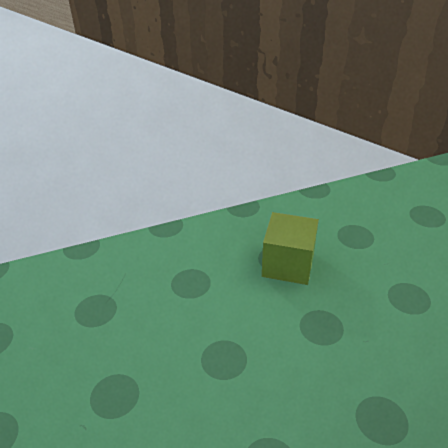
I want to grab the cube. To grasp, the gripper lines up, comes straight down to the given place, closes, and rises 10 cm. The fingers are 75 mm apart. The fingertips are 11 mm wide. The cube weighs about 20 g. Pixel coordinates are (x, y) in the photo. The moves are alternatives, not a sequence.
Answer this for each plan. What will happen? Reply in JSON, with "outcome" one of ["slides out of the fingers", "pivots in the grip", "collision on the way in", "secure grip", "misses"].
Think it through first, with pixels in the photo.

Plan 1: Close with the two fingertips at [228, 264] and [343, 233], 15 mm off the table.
Way in: clear.
The fingers overlap it by 13 mm from their tips.
Width at the pads: 38 mm
Once gripped, the pads press on it head-on.
Weight: about 20 g
Center of mass: [289, 248], 2 mm horizontally from the middle of where it's gripped
The pads can hold that.
Answer: {"outcome": "secure grip"}

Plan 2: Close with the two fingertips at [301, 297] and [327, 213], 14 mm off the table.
Way in: clear.
The fingers overlap it by 14 mm from their tips.
Width at the pads: 28 mm
Once gripped, the pads press on it head-on.
Weight: about 20 g
Center of mass: [289, 248], 13 mm horizontally from the middle of where it's gripped
The pads can hold that.
Answer: {"outcome": "secure grip"}

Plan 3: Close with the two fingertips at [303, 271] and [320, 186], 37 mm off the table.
Way in: clear.
Between the pads: nothing. They close 8 mm short of it.
Answer: {"outcome": "misses"}

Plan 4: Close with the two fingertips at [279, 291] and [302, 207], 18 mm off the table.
Way in: clear.
The fingers overlap it by 10 mm from their tips.
Width at the pads: 27 mm
Once gripped, the pads press on it head-on.
Weight: about 20 g
Center of mass: [289, 248], 1 mm horizontally from the middle of where it's gripped
The pads can hold that.
Answer: {"outcome": "secure grip"}

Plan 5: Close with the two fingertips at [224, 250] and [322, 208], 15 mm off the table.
Way in: clear.
The fingers overlap it by 14 mm from their tips.
They meet a corner or a slope.
That's too steep for friction to hold.
Answer: {"outcome": "slides out of the fingers"}

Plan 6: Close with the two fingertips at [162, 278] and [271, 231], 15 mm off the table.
Way in: a finger hits the cube at [275, 213].
Answer: {"outcome": "collision on the way in"}

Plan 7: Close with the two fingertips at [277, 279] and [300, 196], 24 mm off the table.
Way in: clear.
The fingers overlap it by 5 mm from their tips.
Width at the pads: 27 mm
Once gripped, the pads press on it head-on.
Weight: about 20 g
Center of mass: [289, 248], 1 mm horizontally from the middle of where it's gripped
The pads can hold that.
Answer: {"outcome": "secure grip"}

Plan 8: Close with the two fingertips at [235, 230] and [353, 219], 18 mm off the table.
Way in: clear.
The fingers overlap it by 10 mm from their tips.
They meet a corner or a slope.
That's too steep for friction to hold.
Answer: {"outcome": "slides out of the fingers"}
